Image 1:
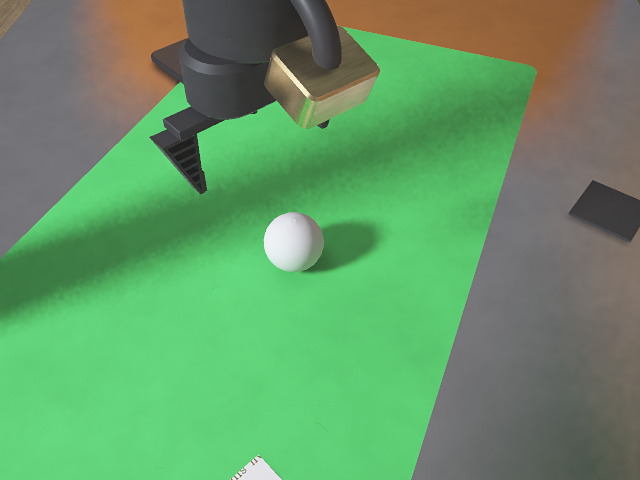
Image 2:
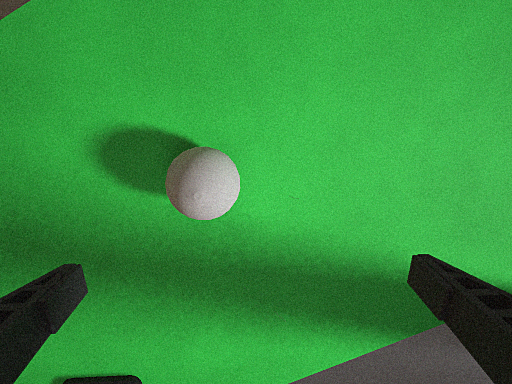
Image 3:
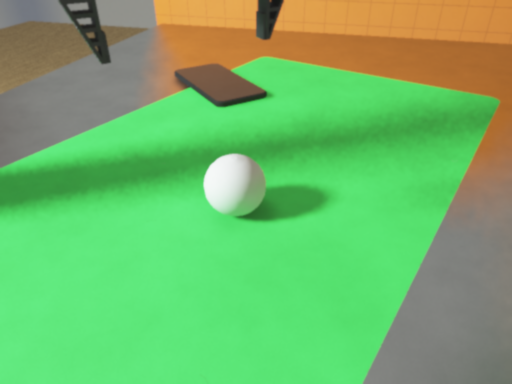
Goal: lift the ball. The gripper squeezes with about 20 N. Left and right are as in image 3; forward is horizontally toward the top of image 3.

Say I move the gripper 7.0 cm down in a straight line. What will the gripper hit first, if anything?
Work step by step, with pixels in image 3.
Path of the gripper's tip: [190, 48] to [200, 155]
Height above the table: 12.9 cm to 6.0 cm
Nothing is in the way.
Answer: Nothing
